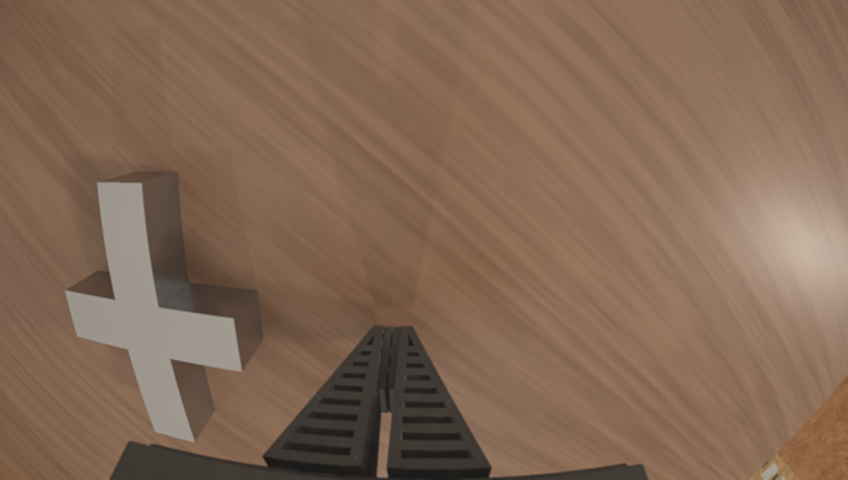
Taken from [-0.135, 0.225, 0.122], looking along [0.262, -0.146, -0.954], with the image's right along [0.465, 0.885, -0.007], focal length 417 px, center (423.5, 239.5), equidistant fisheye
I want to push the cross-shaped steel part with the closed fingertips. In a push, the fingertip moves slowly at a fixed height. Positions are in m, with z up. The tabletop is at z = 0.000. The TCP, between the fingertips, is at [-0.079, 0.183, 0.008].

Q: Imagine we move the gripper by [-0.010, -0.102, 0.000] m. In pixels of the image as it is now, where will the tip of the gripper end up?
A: [172, 404]

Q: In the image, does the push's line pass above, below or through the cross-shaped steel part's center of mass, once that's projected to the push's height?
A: Below it

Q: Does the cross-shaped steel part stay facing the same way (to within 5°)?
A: No.
